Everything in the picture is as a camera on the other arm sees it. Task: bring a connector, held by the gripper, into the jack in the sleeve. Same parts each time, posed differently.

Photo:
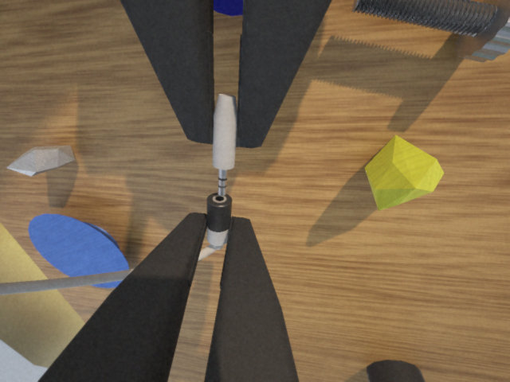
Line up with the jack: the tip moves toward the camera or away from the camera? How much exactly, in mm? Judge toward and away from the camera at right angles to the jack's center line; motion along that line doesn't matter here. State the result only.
away, 1.4 mm
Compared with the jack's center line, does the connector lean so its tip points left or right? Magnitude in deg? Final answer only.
left, 1 deg

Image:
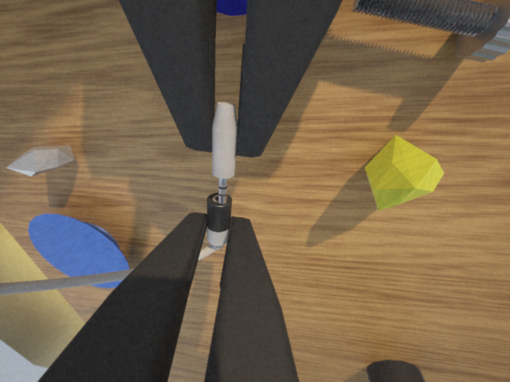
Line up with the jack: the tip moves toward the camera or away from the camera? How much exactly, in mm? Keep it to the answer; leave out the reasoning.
away, 4.5 mm
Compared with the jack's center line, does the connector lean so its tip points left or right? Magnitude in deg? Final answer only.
0 deg

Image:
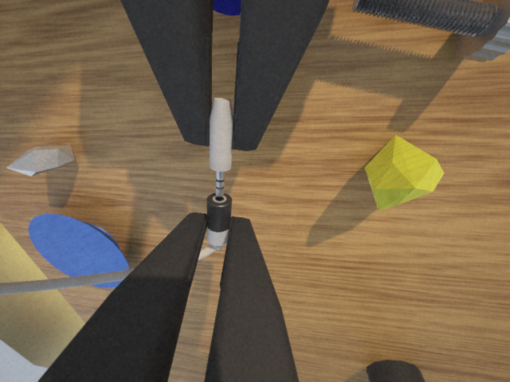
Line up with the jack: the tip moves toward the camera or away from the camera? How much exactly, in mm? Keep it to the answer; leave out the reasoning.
0.0 mm
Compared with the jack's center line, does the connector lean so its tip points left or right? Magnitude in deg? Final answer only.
0 deg

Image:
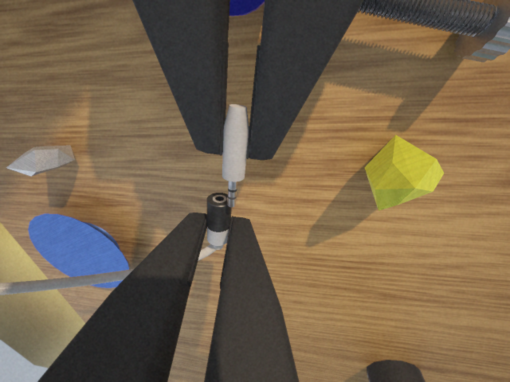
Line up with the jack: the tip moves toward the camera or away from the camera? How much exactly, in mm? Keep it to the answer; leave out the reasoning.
away, 6.4 mm
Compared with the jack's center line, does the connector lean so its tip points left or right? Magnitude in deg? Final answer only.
0 deg
